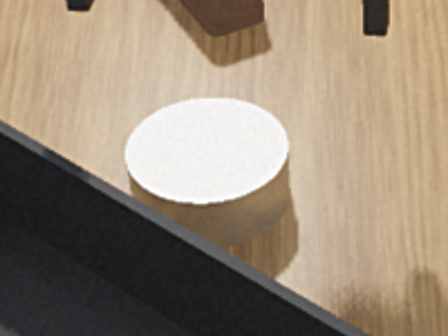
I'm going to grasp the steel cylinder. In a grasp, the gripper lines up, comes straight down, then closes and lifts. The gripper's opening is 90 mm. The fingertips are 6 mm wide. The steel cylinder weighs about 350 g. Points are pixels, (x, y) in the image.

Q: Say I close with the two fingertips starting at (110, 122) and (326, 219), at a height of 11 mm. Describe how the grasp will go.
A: It's held firmly, and lifts cleanly.
